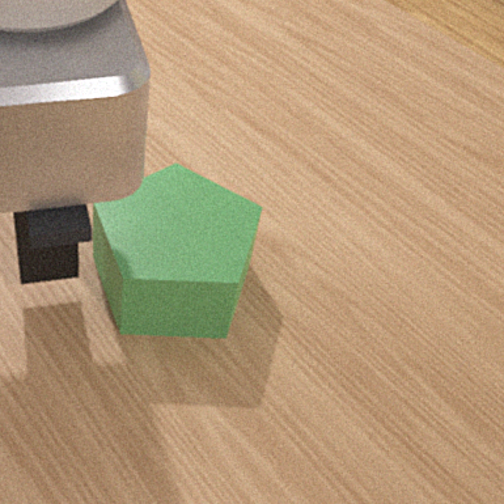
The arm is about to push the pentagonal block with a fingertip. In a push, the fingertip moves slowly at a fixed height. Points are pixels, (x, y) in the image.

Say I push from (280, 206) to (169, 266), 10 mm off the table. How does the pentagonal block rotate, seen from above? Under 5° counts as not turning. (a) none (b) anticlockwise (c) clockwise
a
